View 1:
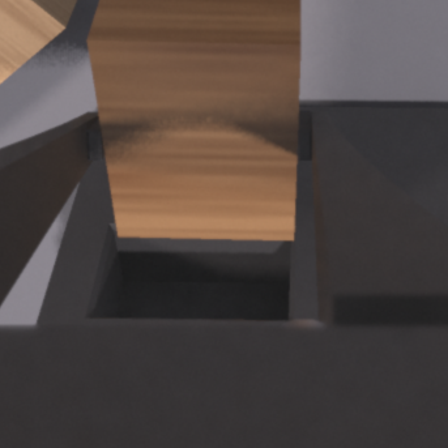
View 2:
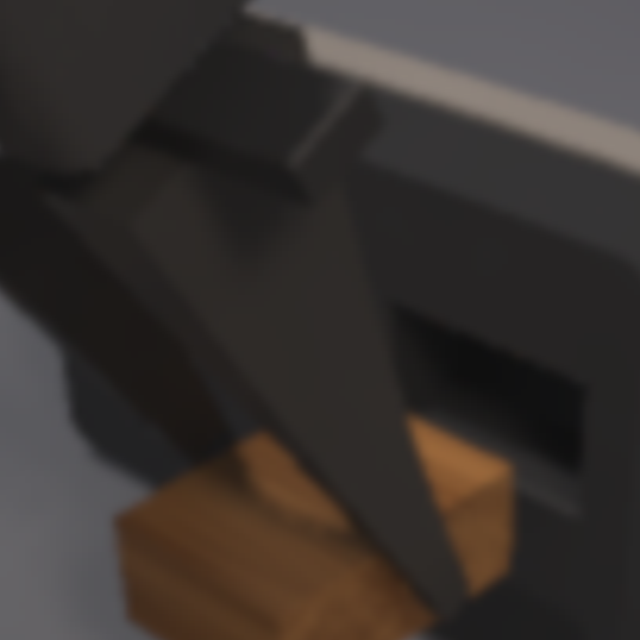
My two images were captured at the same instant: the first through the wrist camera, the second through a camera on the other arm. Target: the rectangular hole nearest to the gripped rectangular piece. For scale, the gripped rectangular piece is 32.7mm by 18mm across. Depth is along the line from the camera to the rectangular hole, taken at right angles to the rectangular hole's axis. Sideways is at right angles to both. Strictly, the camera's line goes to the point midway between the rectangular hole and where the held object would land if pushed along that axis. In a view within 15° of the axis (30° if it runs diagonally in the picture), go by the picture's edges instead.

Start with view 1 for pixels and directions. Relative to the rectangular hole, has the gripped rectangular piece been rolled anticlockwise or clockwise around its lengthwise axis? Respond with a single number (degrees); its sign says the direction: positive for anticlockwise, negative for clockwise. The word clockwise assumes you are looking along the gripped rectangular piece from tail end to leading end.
0.9
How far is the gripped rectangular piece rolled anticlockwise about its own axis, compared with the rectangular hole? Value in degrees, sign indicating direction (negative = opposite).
0.9
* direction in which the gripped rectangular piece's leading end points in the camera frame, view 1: [-0.02, 0.77, 0.64]
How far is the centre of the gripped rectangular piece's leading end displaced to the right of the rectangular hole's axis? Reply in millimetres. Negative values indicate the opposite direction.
3.9
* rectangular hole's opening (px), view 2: [479, 406]
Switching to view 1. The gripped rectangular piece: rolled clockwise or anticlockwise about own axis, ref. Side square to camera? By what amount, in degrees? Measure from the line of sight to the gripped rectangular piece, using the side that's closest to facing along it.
clockwise, 6.8°
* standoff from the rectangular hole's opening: 9.5 mm
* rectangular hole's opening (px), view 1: [196, 269]
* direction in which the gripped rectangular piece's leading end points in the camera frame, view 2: [0.63, -0.44, 0.64]
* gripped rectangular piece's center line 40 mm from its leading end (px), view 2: [226, 600]
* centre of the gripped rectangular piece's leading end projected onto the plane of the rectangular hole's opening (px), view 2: [466, 447]
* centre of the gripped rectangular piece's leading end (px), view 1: [209, 203]
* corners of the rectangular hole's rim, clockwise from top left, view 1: [113, 227], [291, 229], [288, 316], [91, 313]
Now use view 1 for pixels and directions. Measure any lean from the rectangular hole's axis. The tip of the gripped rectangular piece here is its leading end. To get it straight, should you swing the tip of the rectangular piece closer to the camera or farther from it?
closer
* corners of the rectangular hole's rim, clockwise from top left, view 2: [386, 303], [581, 388], [575, 511], [389, 422]
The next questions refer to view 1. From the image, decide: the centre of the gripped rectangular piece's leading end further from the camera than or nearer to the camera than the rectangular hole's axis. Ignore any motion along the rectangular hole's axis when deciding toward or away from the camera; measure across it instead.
further
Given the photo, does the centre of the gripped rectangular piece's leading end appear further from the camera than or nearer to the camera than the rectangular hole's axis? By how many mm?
further, 8.0 mm
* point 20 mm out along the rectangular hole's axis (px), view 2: [389, 466]
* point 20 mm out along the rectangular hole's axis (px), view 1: [187, 195]
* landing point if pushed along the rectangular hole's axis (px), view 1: [212, 236]
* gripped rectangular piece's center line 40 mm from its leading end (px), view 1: [200, 36]
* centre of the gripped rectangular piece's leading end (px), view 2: [425, 476]
